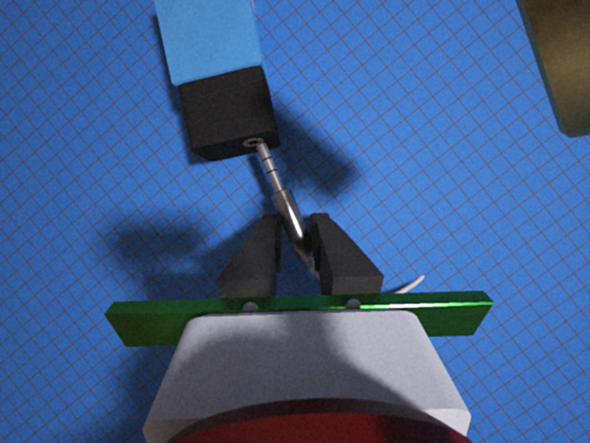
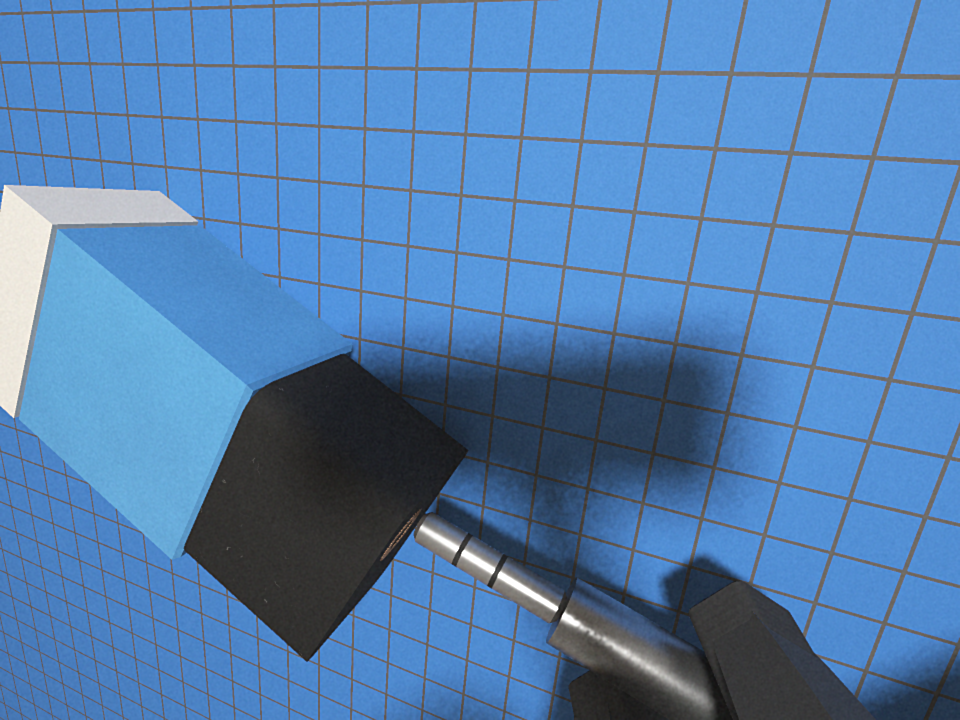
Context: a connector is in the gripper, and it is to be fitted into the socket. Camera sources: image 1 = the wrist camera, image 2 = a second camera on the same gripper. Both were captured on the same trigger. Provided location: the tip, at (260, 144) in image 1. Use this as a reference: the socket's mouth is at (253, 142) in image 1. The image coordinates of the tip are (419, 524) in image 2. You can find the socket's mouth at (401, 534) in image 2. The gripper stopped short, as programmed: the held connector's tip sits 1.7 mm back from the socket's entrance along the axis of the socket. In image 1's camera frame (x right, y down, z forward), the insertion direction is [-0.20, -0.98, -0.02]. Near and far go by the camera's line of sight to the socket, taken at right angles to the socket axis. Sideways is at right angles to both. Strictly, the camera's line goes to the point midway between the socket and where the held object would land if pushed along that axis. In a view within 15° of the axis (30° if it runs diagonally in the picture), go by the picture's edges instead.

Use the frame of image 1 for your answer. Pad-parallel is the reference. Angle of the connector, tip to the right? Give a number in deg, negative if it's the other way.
-21

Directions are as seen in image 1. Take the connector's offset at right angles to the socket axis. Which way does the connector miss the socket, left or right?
right

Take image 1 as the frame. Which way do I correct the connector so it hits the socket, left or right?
left

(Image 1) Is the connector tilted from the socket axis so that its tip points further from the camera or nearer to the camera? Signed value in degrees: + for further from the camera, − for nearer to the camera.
2

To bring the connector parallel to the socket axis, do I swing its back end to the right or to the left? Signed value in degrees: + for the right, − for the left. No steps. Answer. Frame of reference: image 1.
-11
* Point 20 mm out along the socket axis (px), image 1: (260, 177)
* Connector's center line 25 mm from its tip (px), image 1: (277, 184)
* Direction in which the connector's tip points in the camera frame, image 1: [-0.38, -0.92, -0.01]
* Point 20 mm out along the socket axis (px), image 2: (483, 602)
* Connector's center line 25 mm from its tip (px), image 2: (536, 594)
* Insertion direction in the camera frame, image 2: [-0.79, -0.59, 0.15]
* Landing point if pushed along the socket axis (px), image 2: (412, 518)
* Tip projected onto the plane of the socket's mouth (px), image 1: (260, 141)

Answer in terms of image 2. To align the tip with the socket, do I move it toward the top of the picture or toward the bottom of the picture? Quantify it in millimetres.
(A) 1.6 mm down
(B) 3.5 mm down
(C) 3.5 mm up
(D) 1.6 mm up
B

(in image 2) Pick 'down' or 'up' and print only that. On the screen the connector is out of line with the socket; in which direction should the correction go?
down

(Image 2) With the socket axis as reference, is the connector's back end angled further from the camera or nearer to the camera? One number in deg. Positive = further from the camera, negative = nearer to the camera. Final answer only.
-8

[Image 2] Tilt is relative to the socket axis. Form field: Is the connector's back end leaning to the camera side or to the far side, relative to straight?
The back end leans 8° to the camera side.
